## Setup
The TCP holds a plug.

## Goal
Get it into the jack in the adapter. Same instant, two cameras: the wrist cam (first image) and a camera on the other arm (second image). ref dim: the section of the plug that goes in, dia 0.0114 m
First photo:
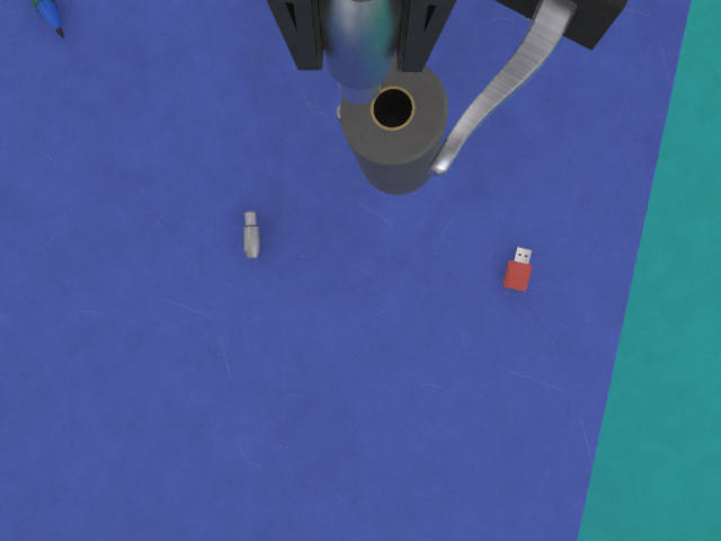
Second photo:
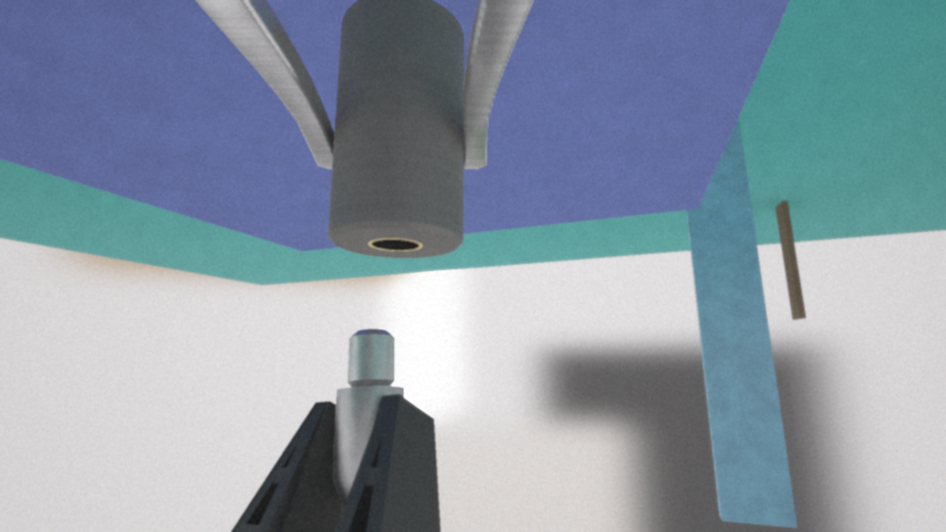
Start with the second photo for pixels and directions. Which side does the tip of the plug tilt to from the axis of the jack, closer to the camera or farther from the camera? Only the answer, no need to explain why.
Farther

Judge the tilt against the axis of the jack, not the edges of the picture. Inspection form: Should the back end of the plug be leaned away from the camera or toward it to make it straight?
The back end should be leaned 9° away from the camera.

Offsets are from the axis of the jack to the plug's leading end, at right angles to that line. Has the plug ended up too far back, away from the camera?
Yes

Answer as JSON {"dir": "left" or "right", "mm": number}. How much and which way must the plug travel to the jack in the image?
{"dir": "right", "mm": 4.9}

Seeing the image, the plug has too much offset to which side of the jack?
The left
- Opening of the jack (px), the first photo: (392, 108)
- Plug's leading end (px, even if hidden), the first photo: (359, 86)
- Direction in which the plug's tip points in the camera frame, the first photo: [-0.01, 0.10, 1.00]
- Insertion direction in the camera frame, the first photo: [0.11, 0.00, 0.99]
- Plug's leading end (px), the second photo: (372, 331)
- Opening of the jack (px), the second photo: (395, 245)
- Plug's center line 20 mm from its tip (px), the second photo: (370, 415)
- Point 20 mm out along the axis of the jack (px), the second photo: (392, 325)
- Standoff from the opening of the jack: 21.4 mm
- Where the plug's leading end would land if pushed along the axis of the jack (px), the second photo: (376, 249)
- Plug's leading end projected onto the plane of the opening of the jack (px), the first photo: (367, 114)
